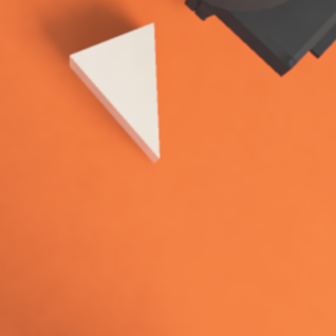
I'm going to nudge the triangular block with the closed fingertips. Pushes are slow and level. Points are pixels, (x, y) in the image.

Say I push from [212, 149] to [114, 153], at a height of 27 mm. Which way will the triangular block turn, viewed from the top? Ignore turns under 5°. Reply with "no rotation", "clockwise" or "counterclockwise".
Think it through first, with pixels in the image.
In the image, it goes mostly left.
The center of mass is at [125, 83].
The push's line passes below the center of mass.
Pushing left, below the center of mass, turns it clockwise.
Answer: clockwise
